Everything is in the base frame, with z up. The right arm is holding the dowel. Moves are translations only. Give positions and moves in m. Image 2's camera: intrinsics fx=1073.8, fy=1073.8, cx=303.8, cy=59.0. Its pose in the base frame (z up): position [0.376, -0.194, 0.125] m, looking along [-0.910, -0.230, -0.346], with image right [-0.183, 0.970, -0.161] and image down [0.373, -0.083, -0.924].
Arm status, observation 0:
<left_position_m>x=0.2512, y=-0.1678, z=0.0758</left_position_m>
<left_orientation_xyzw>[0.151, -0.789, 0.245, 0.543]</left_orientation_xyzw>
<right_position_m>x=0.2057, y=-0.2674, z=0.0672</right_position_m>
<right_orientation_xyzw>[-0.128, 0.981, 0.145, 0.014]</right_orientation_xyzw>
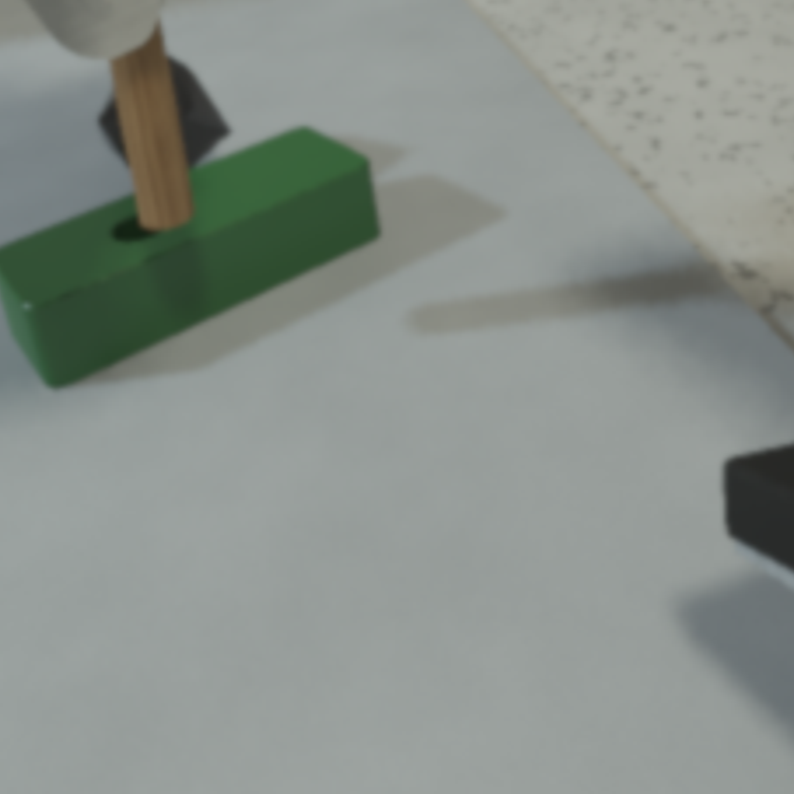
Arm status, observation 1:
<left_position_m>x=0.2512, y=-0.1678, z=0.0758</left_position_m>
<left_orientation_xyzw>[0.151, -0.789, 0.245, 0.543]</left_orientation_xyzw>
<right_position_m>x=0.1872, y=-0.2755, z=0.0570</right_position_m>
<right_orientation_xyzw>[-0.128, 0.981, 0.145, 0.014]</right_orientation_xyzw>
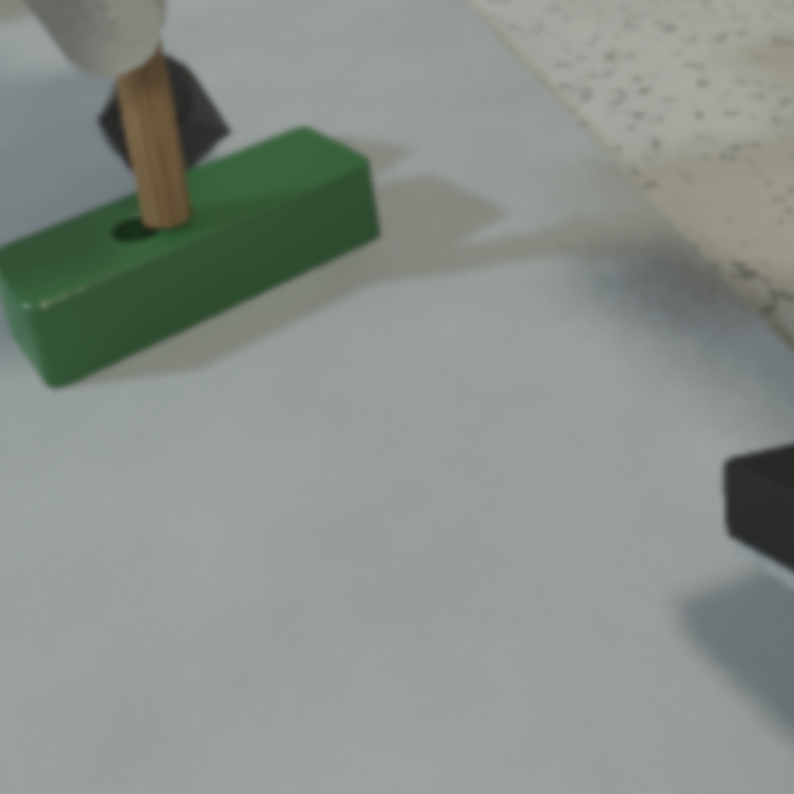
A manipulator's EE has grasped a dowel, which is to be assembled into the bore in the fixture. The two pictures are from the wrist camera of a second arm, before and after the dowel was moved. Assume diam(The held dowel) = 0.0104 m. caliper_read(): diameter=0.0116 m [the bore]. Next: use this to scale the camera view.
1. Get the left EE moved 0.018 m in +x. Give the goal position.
x=0.2692, y=-0.1678, z=0.0758
